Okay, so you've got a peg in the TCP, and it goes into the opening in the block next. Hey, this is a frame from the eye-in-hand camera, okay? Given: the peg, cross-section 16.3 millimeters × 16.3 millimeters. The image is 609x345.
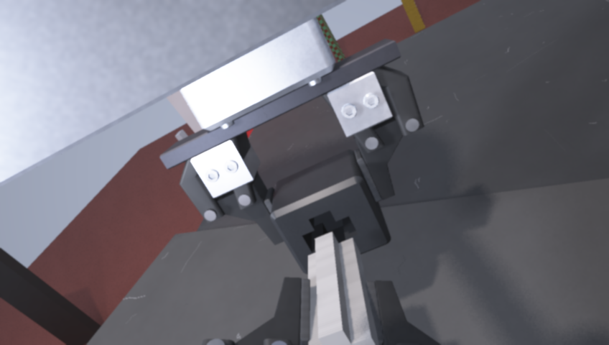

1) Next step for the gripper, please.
It's lined up and straight, so slide it straight in.
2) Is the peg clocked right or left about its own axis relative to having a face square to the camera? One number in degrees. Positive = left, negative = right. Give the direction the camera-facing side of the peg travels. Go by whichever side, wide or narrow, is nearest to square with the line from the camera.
20
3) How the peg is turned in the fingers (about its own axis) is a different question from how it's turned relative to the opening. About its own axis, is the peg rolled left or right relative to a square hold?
Left
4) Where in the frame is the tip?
(333, 253)
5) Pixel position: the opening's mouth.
(330, 234)
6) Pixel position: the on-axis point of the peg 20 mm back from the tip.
(338, 295)
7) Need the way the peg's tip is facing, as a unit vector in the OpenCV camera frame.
[0.00, -0.41, 0.91]
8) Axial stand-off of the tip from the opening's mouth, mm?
11.8 mm
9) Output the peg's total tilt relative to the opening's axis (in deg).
0
